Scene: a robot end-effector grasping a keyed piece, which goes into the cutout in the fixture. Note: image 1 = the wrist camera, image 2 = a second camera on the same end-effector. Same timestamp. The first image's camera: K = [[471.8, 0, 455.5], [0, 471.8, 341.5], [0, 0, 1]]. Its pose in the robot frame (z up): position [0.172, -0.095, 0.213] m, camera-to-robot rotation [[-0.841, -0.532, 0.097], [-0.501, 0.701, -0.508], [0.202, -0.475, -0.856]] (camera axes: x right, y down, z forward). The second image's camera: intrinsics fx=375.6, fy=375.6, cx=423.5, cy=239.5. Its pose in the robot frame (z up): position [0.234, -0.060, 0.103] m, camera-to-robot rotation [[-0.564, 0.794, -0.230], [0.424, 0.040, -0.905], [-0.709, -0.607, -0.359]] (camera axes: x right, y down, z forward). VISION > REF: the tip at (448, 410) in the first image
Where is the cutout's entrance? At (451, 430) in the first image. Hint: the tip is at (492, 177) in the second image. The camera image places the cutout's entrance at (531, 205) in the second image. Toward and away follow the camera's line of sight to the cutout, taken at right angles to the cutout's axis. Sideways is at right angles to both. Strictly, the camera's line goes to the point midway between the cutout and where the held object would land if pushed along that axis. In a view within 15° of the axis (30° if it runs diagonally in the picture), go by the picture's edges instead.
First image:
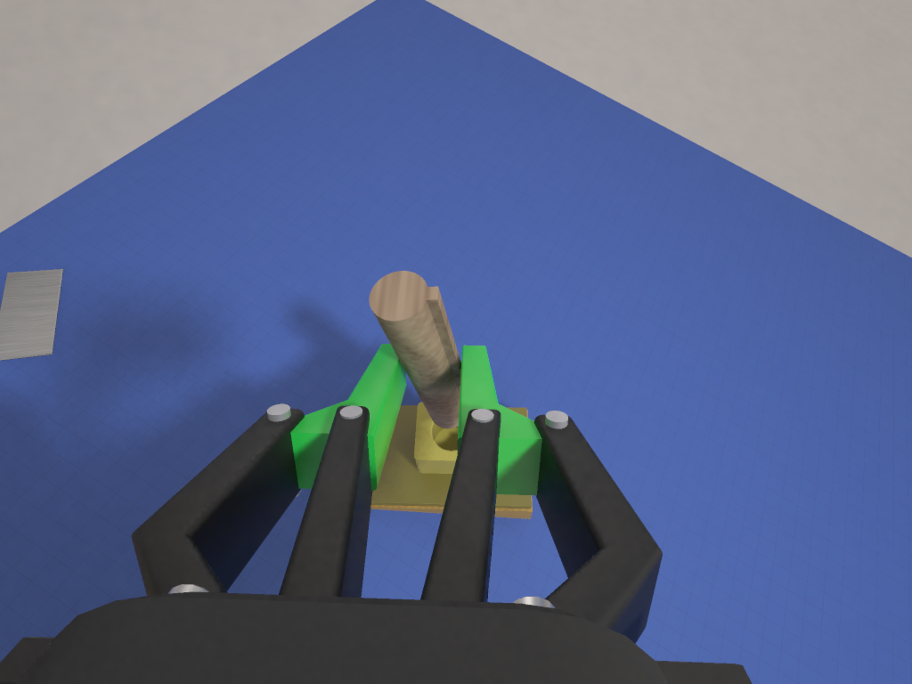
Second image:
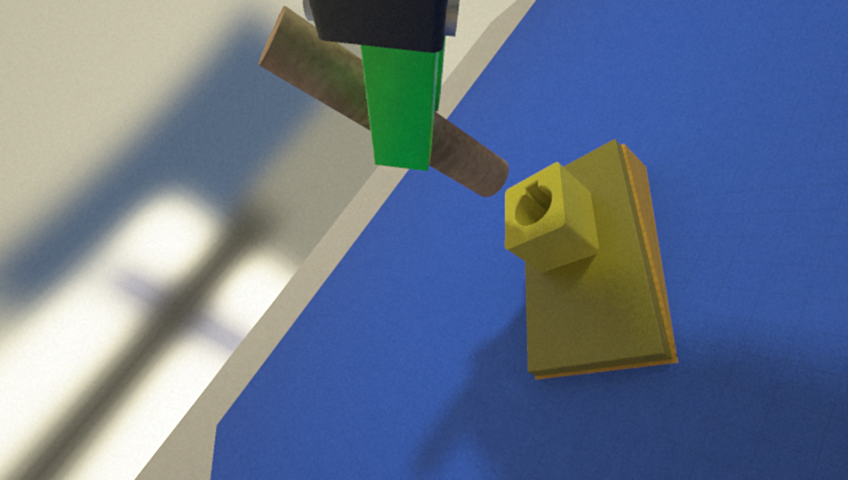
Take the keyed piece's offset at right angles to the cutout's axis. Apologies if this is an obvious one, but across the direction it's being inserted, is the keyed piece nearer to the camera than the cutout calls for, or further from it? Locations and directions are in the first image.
further
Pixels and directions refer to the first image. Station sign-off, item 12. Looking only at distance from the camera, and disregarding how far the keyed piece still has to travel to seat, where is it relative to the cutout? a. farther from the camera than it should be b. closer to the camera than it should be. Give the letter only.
a
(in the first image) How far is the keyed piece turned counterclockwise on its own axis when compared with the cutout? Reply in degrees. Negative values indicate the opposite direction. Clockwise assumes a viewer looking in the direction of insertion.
0
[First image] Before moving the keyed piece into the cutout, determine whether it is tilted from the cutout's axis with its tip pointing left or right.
right
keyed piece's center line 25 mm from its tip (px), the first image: (436, 381)
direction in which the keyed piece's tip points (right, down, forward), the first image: [0.14, 0.48, 0.86]
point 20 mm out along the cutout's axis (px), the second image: (494, 175)
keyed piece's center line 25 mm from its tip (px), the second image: (434, 141)
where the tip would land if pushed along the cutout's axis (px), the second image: (529, 207)
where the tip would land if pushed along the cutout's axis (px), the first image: (450, 428)
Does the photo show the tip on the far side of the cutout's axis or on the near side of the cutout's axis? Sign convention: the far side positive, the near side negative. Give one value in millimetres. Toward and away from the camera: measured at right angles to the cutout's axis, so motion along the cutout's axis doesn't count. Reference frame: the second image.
0
